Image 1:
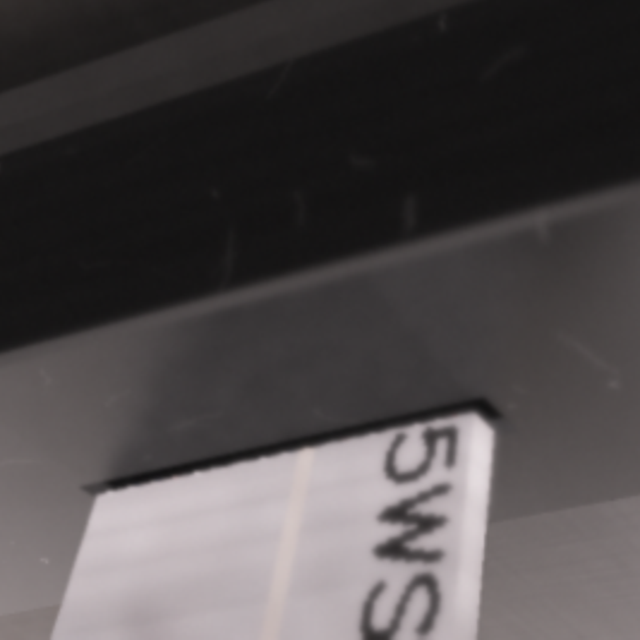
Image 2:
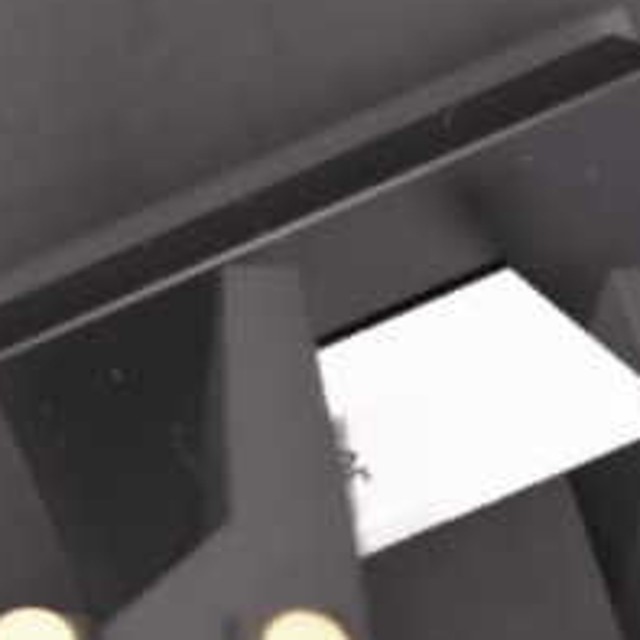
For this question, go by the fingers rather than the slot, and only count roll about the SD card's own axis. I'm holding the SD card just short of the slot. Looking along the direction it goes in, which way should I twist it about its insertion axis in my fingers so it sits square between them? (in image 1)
Clockwise
